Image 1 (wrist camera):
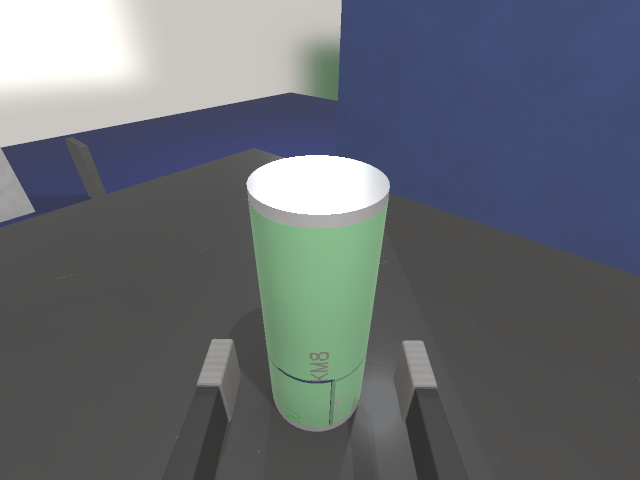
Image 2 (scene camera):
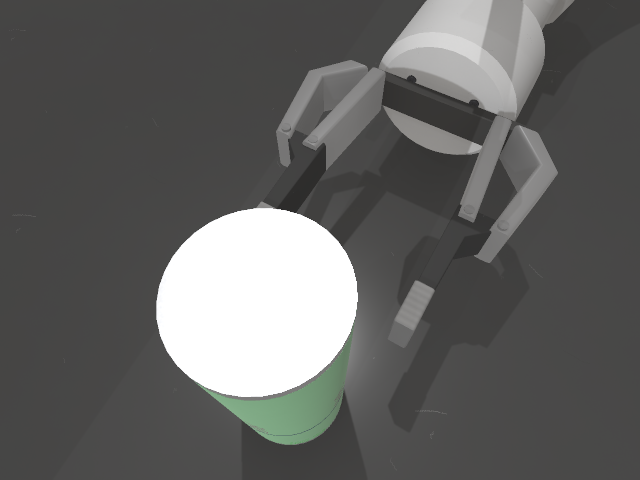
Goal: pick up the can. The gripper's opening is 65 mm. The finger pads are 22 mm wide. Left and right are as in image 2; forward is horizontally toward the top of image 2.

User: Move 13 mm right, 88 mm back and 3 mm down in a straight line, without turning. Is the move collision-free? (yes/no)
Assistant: no
